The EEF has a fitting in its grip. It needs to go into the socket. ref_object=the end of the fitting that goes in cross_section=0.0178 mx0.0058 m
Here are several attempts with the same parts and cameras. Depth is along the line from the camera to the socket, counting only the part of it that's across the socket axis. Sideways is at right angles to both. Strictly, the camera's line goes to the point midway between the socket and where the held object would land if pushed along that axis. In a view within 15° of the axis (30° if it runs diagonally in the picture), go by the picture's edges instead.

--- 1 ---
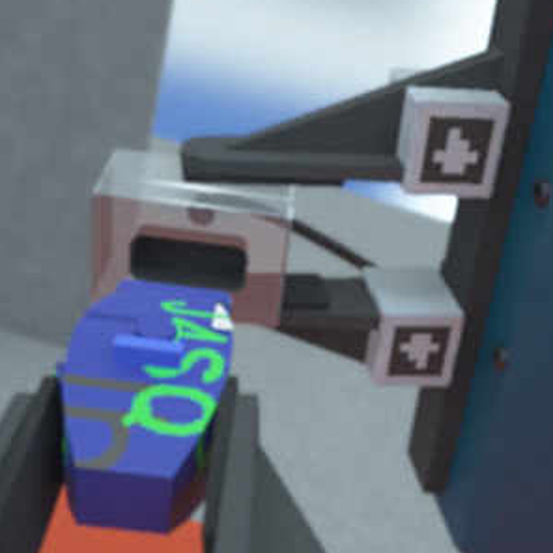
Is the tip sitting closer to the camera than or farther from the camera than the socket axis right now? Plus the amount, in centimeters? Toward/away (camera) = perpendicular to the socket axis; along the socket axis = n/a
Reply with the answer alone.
0.33 cm closer

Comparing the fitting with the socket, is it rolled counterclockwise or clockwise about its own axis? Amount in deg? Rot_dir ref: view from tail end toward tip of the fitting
0°

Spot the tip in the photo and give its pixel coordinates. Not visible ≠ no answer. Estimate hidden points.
(174, 301)

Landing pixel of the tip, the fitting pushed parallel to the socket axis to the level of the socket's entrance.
(189, 246)

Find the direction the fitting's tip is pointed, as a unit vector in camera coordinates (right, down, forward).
[0.01, -0.58, 0.81]

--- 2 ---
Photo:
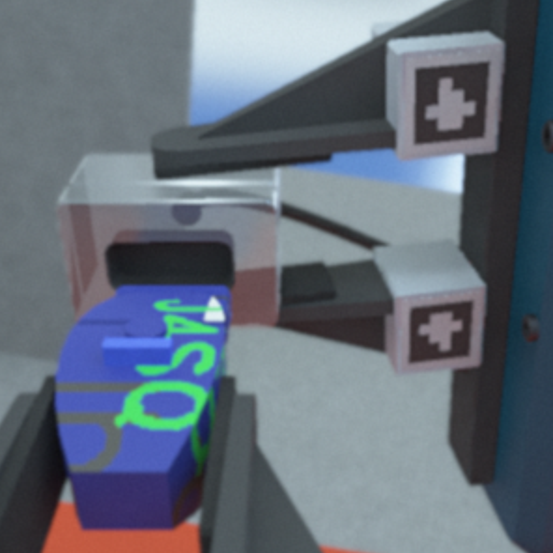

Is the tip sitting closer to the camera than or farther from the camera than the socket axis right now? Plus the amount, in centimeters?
0.15 cm farther

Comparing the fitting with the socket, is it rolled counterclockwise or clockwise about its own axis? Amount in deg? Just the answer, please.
0°

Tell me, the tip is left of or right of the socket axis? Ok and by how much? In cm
0.21 cm right

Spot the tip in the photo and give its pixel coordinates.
(175, 301)

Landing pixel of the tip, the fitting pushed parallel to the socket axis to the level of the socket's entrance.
(180, 279)

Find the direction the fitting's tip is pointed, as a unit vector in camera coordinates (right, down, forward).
[0.01, -0.58, 0.81]

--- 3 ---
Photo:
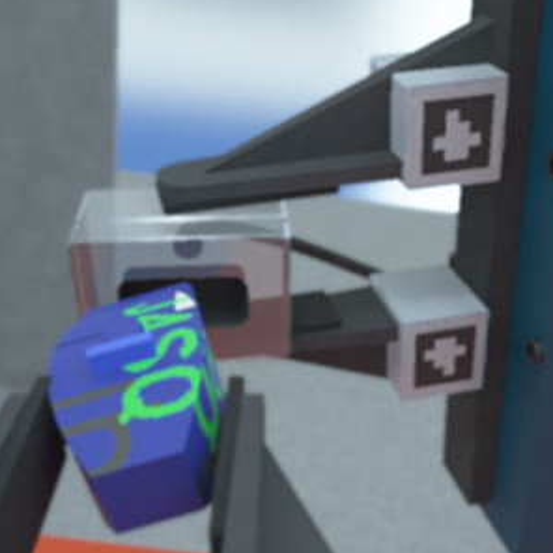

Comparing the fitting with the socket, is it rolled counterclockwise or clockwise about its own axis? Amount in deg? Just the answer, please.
13° counterclockwise

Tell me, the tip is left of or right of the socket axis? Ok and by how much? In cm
0.65 cm left

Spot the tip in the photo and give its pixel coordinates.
(142, 311)

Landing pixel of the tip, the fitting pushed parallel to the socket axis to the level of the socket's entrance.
(143, 302)

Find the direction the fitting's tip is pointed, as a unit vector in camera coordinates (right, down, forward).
[-0.16, -0.53, 0.83]

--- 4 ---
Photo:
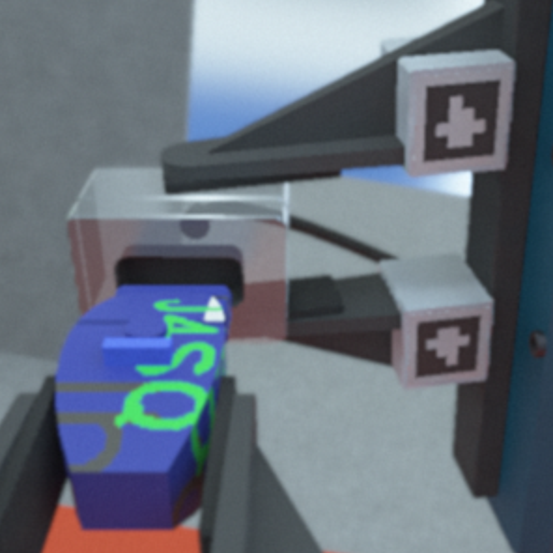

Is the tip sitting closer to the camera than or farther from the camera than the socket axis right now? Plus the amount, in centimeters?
0.00 cm

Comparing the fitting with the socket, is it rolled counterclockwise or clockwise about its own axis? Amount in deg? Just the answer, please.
0°

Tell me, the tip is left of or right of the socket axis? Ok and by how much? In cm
0.00 cm

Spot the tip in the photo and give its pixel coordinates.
(175, 301)

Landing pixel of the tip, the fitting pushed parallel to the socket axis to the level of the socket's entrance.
(179, 282)

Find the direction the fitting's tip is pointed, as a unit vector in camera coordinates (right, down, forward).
[0.01, -0.58, 0.81]

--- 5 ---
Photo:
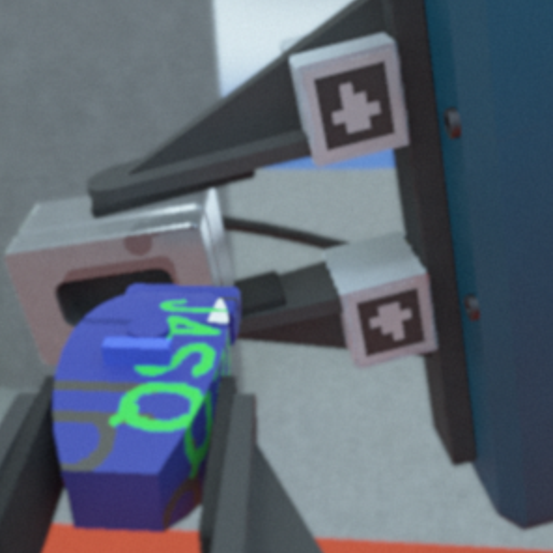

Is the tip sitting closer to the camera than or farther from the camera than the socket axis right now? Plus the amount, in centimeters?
1.13 cm closer

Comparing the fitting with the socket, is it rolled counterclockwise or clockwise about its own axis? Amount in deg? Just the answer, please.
9° clockwise

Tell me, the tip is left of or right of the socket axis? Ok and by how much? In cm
1.08 cm right

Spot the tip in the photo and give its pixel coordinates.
(185, 301)

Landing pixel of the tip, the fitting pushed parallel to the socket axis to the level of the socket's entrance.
(194, 262)

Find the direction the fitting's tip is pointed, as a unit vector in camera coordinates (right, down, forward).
[0.07, -0.58, 0.81]

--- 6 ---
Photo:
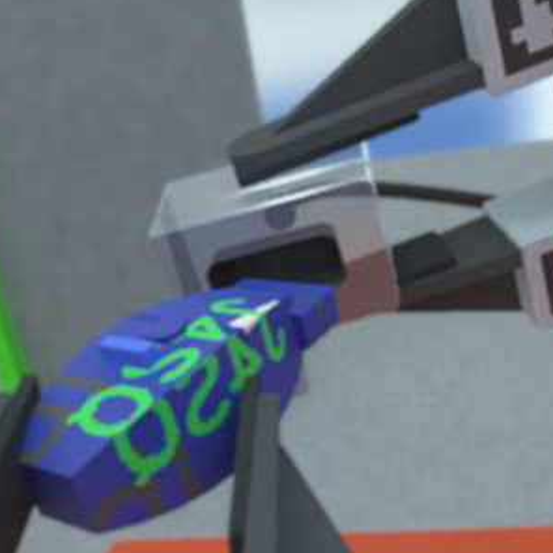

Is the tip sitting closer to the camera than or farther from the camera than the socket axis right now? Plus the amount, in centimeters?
0.14 cm farther

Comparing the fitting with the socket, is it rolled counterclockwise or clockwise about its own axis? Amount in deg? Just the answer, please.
2° clockwise

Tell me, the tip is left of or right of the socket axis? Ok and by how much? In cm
0.24 cm right

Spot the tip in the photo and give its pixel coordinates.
(290, 298)

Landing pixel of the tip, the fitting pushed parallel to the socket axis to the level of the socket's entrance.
(291, 284)

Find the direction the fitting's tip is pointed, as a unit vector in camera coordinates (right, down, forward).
[0.56, -0.57, 0.60]
